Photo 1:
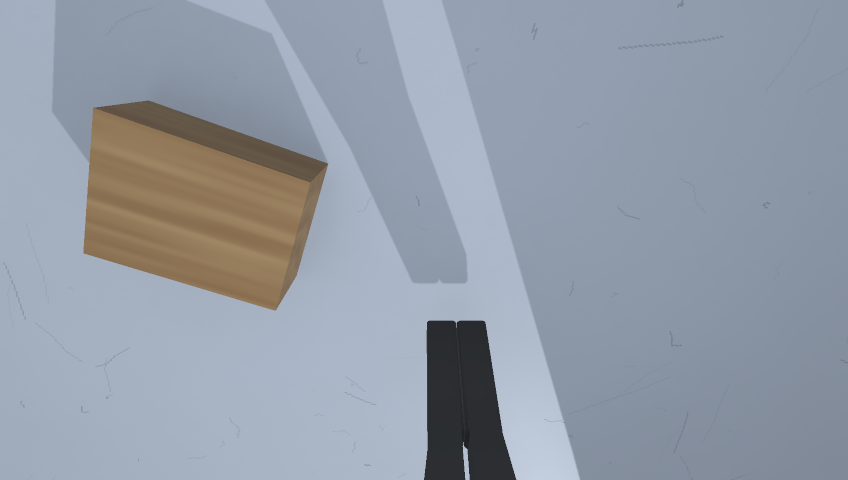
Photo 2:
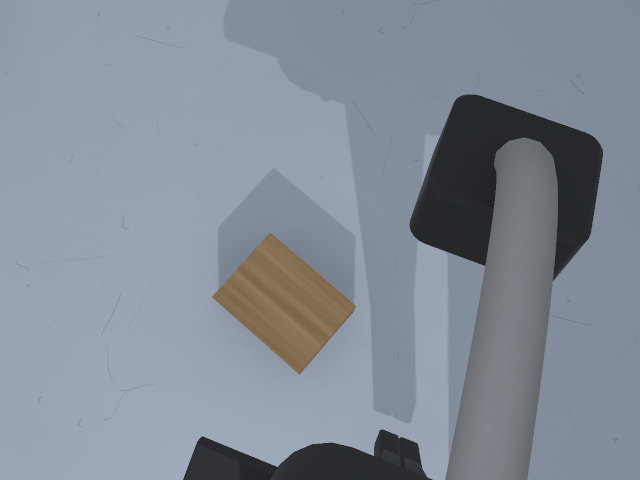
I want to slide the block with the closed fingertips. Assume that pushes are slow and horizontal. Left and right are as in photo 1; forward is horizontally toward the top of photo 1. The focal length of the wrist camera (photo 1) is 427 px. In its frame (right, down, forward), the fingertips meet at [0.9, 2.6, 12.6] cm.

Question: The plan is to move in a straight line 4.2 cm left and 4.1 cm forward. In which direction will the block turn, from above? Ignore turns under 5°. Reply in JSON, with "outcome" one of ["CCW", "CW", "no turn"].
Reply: {"outcome": "CCW"}

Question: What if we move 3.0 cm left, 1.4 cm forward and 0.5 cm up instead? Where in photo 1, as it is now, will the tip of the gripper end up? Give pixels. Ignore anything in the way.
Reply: [349, 295]

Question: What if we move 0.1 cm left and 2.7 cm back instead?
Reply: [450, 399]

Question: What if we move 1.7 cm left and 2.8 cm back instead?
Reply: [399, 402]

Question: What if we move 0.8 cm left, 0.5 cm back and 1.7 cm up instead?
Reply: [430, 382]
